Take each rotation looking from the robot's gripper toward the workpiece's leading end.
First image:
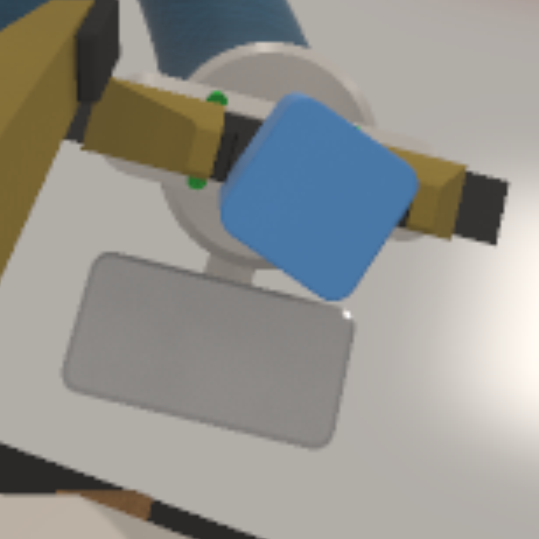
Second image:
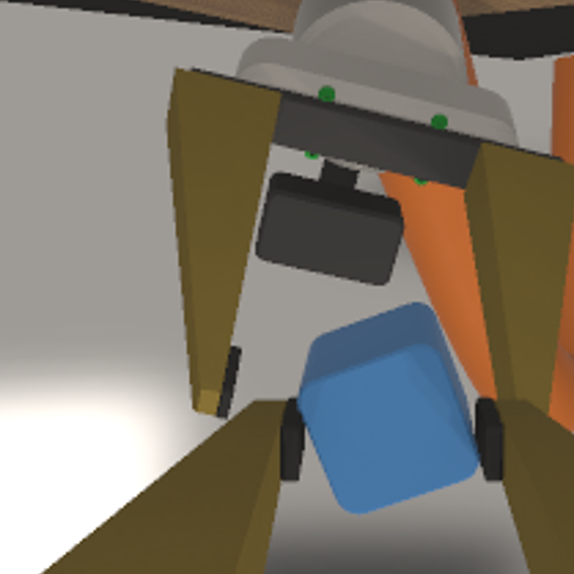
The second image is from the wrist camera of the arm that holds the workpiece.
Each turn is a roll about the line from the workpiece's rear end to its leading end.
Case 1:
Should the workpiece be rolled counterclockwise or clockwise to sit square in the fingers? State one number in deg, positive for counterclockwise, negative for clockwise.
-21

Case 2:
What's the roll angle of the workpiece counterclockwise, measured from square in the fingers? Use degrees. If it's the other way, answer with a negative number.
21
